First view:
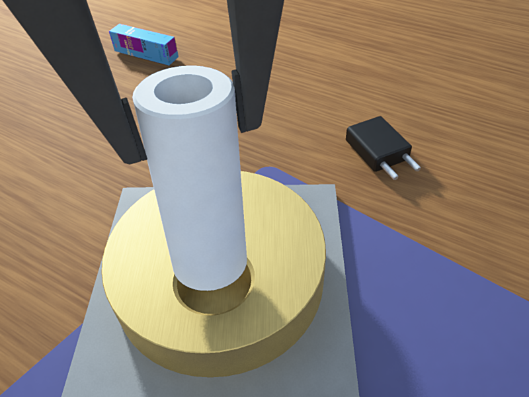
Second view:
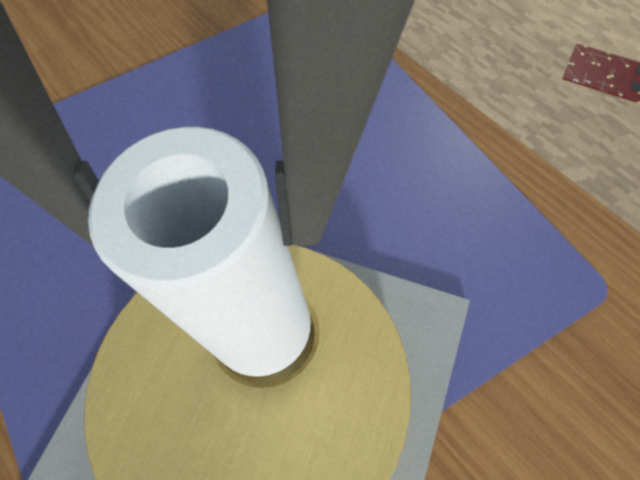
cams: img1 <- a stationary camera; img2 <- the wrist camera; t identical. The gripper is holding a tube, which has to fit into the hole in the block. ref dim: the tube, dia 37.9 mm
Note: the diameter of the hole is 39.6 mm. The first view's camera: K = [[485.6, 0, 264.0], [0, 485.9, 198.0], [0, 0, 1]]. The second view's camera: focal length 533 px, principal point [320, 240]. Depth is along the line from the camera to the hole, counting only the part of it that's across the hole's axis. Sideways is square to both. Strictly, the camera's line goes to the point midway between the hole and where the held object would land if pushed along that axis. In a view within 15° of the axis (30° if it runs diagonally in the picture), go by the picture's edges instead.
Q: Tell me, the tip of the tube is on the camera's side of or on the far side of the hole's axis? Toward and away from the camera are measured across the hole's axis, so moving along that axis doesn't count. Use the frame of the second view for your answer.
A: camera's side
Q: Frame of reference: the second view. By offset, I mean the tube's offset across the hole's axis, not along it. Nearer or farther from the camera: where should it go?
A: farther
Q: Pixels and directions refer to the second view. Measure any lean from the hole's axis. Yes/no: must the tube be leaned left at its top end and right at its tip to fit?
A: no
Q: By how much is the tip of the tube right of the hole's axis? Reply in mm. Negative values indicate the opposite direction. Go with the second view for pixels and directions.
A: -1
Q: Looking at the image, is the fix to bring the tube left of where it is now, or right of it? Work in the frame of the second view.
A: The fix is to bring it right.
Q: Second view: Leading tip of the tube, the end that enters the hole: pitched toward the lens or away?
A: Away
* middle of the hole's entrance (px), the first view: [213, 278]
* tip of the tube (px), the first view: [209, 260]
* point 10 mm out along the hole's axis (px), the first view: [211, 267]
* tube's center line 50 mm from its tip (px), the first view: [198, 186]
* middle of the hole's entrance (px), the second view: [265, 332]
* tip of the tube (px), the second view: [259, 324]
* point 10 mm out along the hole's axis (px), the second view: [261, 324]
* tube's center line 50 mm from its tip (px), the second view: [229, 278]
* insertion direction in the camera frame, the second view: [0.03, 0.48, 0.88]
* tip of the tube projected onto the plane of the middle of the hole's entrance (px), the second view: [264, 336]
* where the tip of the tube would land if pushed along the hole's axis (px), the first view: [213, 276]
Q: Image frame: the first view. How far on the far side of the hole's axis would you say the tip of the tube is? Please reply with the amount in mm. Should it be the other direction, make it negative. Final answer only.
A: 2
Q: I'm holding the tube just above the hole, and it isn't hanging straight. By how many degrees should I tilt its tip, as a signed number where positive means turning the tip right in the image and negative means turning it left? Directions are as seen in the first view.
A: 2°
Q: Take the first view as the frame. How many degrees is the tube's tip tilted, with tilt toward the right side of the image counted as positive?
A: -2°
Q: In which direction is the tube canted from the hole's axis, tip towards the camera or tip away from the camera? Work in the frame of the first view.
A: towards
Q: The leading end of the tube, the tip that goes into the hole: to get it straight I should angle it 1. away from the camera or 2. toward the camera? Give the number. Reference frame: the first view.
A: 1
